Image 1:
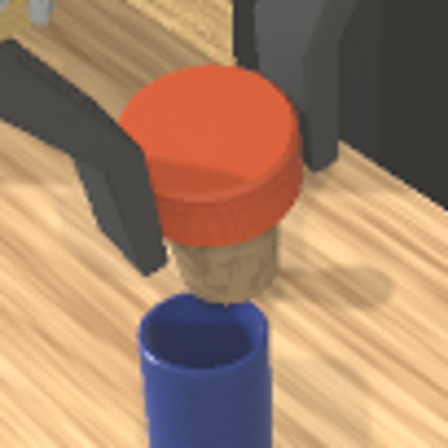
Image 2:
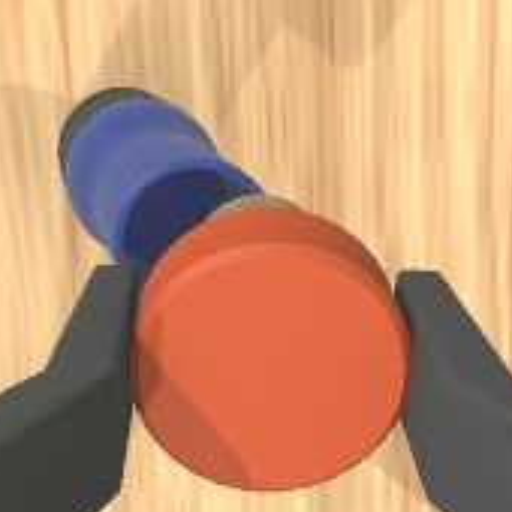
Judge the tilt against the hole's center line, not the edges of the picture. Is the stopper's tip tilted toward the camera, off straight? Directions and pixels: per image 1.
No.
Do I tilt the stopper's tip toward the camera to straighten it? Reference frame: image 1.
Yes.
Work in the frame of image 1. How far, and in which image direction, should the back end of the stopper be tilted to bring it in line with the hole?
5° to the right
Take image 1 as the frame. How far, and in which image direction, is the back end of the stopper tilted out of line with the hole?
5° to the left
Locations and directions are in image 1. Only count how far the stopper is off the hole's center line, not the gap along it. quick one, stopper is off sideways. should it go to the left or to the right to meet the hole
to the left
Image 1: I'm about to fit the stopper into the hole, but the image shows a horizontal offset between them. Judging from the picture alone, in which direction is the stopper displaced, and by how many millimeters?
Right, 5 mm.
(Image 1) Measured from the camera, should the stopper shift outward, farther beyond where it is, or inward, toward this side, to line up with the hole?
Inward
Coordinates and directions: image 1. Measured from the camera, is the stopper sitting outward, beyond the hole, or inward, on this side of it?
Outward
